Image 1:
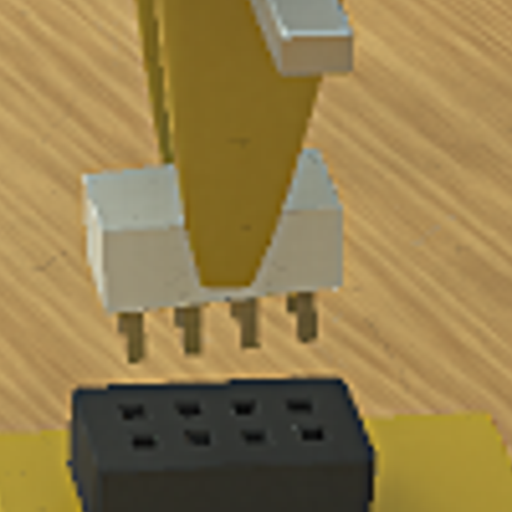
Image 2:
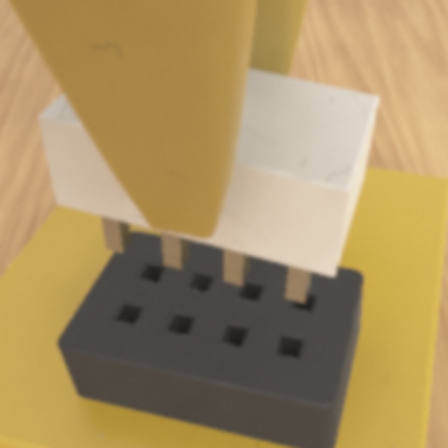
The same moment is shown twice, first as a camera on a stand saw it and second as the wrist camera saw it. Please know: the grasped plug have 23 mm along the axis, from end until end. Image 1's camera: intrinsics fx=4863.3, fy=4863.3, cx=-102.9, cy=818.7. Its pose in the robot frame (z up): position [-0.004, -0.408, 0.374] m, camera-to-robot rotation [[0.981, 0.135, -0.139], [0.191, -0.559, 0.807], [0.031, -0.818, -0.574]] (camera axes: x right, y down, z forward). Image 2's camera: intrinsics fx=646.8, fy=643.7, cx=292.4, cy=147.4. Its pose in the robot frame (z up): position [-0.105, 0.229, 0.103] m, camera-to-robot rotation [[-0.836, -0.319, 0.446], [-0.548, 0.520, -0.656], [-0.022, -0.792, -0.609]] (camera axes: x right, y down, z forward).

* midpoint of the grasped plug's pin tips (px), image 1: (216, 333)
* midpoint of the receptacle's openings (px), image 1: (223, 421)
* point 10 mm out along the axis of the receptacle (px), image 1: (228, 360)
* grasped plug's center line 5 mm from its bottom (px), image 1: (215, 302)
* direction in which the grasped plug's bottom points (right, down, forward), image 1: [0.07, 0.81, 0.58]
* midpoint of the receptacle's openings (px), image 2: (216, 305)
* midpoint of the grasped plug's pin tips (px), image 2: (217, 245)
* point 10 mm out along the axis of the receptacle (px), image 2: (209, 258)
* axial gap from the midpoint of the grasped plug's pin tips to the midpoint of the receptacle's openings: 13.8 mm
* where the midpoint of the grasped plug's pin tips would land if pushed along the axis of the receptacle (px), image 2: (226, 312)
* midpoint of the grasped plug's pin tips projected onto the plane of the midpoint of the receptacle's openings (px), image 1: (209, 419)
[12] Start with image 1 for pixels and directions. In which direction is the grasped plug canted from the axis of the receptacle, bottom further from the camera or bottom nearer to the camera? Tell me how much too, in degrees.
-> 1° further
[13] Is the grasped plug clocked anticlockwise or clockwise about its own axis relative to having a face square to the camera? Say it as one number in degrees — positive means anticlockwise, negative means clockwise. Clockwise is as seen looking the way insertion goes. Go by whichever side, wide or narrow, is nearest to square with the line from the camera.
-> 9
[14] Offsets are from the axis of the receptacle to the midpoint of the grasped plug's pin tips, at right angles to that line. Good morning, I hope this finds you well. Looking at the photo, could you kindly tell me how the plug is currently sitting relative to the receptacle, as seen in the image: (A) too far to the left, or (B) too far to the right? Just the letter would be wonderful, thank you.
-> A
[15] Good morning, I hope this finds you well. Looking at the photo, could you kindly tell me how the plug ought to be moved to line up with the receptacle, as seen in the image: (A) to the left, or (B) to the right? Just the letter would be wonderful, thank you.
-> B
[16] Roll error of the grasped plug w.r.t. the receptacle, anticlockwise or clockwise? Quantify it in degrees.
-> 1° clockwise
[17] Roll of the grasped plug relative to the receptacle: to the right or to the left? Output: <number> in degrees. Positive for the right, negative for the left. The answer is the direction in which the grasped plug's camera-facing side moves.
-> -1
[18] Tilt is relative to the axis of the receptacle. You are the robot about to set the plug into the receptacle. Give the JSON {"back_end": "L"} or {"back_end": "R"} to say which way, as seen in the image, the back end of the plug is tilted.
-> {"back_end": "L"}
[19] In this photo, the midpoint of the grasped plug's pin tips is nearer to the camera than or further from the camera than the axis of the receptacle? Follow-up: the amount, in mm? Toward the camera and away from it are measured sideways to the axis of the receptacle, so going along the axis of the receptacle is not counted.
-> 0.4 mm further
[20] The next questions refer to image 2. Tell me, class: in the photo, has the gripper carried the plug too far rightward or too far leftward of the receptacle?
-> It has carried it too far rightward.
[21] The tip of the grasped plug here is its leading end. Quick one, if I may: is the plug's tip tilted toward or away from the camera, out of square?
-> Away
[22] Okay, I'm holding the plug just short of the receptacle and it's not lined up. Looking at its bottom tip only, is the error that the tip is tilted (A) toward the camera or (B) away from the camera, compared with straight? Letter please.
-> B
